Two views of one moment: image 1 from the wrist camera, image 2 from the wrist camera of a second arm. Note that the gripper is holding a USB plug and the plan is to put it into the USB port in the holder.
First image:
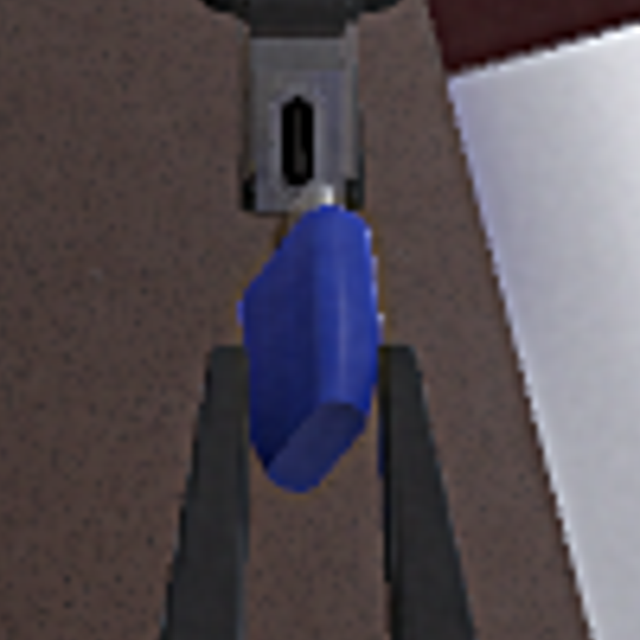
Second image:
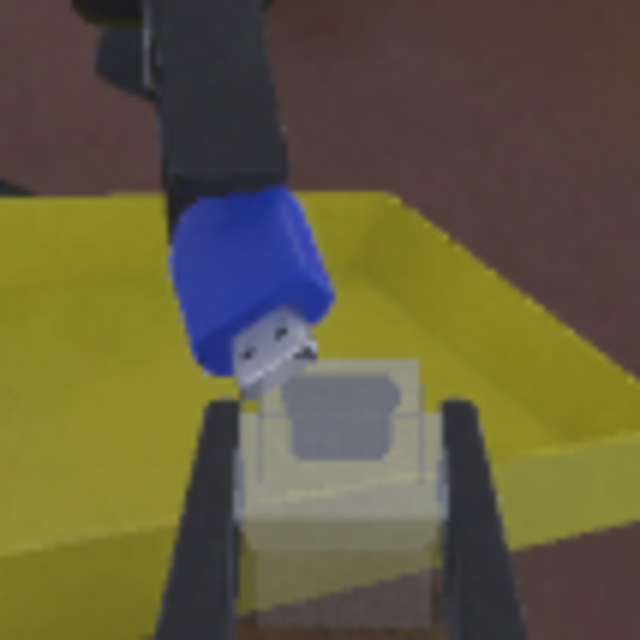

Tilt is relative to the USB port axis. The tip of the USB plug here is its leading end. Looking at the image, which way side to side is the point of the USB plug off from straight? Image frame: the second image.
Right
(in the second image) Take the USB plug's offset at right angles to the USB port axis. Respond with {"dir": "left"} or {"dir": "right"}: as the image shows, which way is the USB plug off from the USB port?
{"dir": "left"}
